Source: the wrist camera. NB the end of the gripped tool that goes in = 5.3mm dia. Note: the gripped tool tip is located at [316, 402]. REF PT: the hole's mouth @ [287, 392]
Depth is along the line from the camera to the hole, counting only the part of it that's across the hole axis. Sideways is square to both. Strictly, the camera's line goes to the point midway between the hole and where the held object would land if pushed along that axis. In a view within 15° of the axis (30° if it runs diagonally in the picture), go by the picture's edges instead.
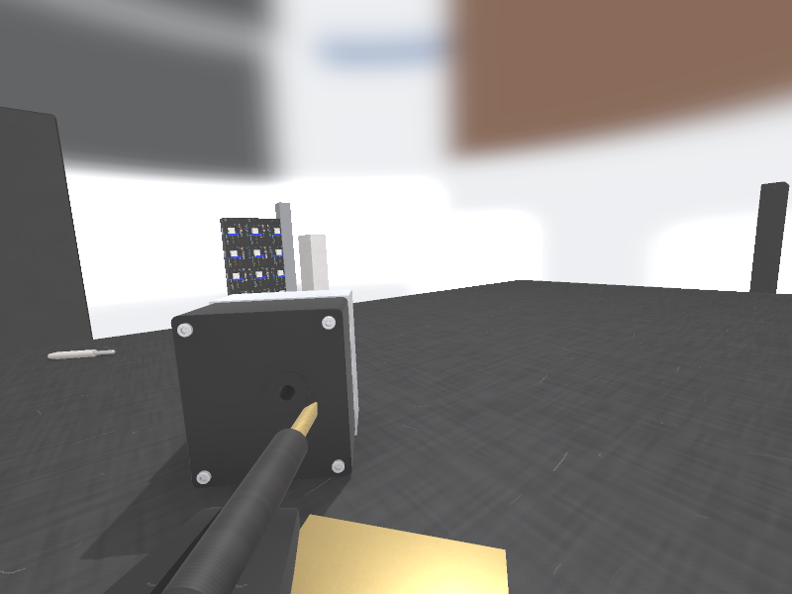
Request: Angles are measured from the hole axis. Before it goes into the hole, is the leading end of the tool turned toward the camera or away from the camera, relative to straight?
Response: toward

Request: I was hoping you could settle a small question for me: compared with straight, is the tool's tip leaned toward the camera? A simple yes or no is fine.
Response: Yes

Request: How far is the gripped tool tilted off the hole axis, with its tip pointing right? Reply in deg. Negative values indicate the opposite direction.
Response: 6

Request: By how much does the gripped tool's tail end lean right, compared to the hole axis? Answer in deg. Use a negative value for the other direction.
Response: -6

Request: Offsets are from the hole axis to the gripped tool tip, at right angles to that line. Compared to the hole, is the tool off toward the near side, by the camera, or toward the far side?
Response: Toward the near side, 6.7 mm.

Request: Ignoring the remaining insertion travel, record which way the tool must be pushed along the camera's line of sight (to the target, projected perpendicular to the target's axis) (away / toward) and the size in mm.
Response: Away, 6.7 mm

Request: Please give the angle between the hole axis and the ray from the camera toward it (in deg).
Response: 27

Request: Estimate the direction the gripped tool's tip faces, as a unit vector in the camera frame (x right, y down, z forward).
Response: [0.04, -0.15, 0.99]

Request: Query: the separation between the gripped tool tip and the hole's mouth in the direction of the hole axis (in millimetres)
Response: 12.2

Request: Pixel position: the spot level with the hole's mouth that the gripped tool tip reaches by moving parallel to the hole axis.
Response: [320, 389]

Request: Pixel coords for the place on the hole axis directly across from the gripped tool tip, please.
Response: [279, 406]
